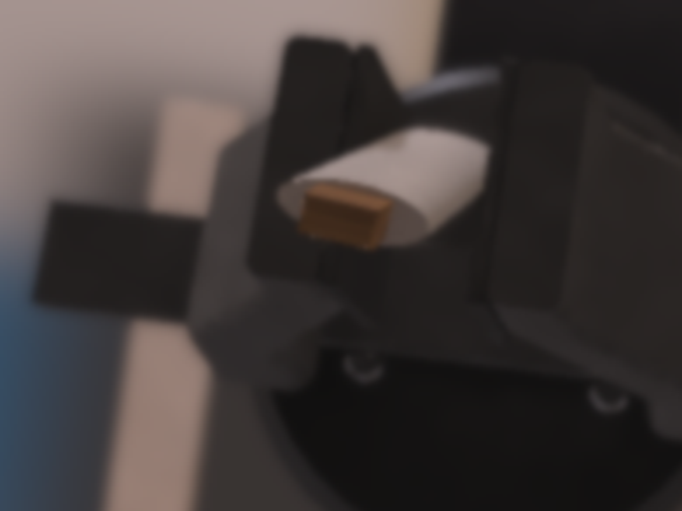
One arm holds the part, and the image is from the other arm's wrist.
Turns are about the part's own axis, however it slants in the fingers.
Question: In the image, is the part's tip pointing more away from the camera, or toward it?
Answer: Toward

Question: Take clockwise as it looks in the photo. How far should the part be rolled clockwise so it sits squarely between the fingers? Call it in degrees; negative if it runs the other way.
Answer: -7

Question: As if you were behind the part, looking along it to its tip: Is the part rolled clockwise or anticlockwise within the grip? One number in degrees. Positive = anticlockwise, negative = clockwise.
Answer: 7

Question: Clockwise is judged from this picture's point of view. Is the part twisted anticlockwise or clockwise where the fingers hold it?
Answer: Clockwise
